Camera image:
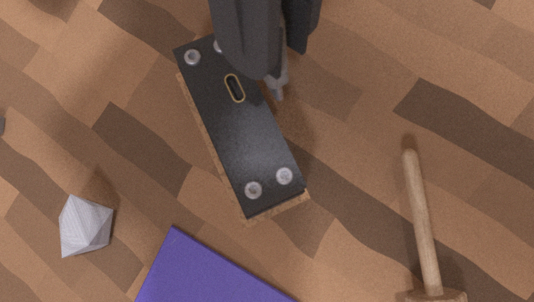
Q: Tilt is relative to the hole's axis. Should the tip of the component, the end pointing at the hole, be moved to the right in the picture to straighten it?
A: No

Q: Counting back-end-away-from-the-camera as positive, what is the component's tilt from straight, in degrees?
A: 21 degrees

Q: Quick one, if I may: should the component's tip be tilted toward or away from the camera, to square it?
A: Away

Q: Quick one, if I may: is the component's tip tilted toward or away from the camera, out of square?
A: Toward

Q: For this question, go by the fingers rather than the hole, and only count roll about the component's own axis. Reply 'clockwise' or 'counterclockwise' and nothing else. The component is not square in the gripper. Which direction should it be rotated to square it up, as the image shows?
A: counterclockwise

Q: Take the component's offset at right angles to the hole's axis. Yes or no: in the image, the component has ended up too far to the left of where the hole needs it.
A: No

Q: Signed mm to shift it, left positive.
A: 12.3 mm

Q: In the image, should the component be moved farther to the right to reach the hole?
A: No

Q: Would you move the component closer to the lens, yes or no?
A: No
